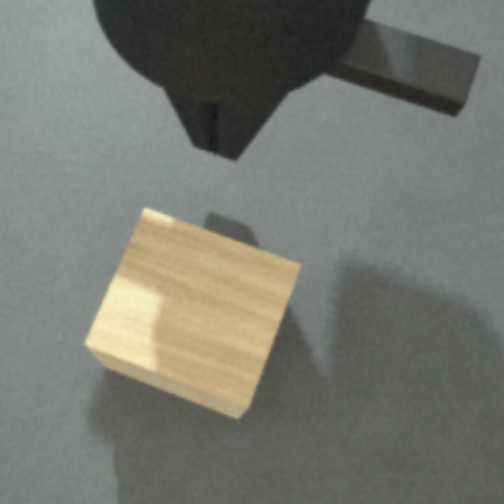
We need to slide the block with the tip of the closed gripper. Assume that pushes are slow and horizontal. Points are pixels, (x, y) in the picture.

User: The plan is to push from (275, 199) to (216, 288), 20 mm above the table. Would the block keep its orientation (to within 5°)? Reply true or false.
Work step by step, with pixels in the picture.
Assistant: In the picture, it goes mostly down.
The center of mass is at (194, 319).
The push's line passes through the center of mass.
Pushing down, through the center of mass, slides it with almost no turn.
Answer: true
